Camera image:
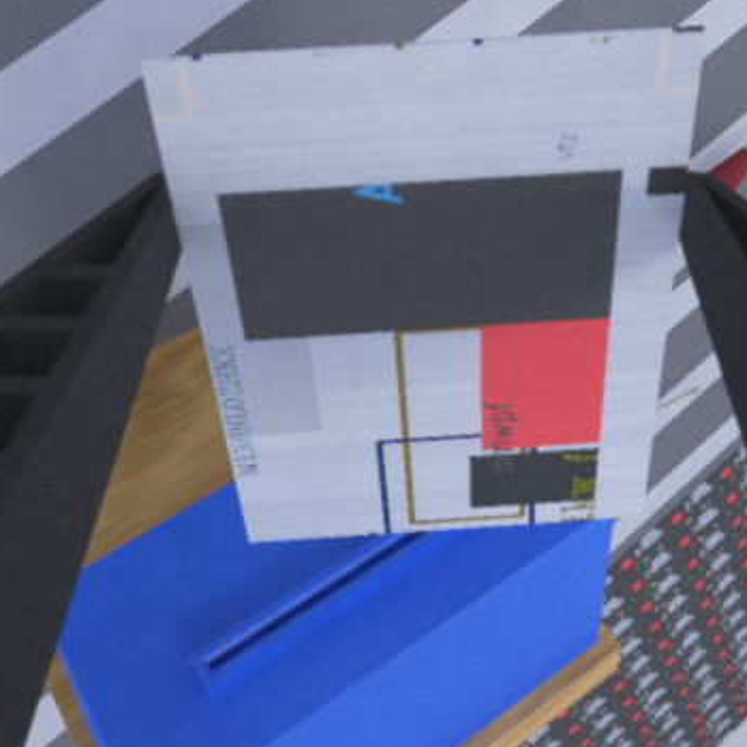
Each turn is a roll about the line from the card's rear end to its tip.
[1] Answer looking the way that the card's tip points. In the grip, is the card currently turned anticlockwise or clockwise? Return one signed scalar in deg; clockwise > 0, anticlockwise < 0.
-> -3.1
